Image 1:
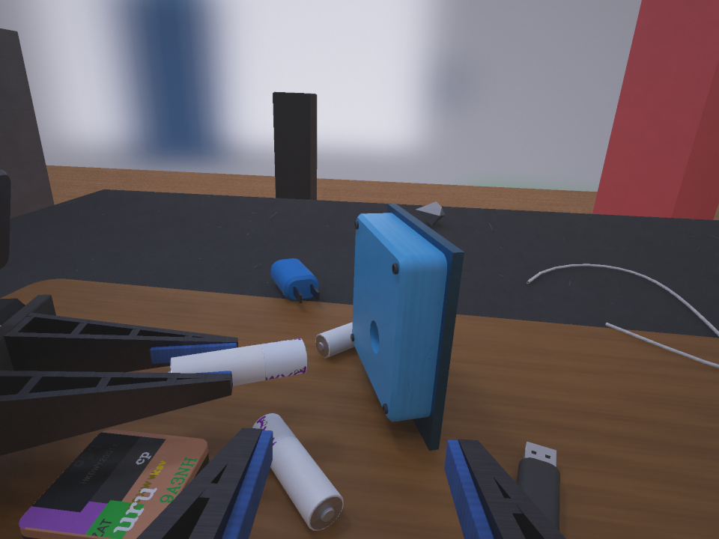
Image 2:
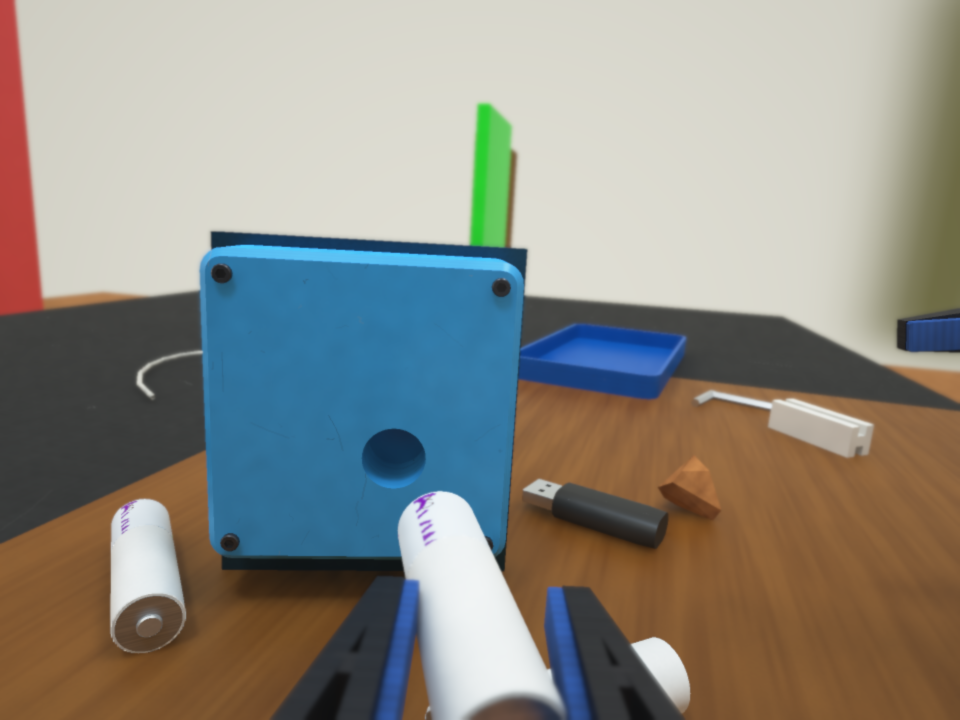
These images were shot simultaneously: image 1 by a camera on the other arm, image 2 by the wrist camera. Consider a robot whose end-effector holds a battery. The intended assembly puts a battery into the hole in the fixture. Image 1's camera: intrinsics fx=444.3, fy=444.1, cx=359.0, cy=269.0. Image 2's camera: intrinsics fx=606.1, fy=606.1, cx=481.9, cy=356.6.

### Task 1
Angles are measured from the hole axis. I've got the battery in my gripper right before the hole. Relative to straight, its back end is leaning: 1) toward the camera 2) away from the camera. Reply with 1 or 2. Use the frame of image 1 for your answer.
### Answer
1

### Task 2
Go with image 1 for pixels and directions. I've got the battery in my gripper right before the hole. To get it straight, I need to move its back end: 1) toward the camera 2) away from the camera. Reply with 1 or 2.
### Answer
2

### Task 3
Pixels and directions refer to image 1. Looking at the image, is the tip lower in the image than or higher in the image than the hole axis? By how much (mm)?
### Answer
Lower, 4.9 mm

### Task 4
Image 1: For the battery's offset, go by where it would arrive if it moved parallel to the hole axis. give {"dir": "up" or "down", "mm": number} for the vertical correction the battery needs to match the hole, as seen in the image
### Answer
{"dir": "up", "mm": 4.9}

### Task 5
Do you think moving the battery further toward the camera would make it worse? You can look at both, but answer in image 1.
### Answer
Yes
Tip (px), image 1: [303, 355]
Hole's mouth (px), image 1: [374, 336]
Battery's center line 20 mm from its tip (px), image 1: [254, 363]
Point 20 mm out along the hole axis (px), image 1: [330, 340]
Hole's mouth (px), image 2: [393, 458]
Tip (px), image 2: [436, 527]
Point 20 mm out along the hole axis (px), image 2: [388, 495]
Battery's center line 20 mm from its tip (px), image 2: [456, 588]
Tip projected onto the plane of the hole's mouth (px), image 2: [435, 459]
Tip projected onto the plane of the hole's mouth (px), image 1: [380, 347]
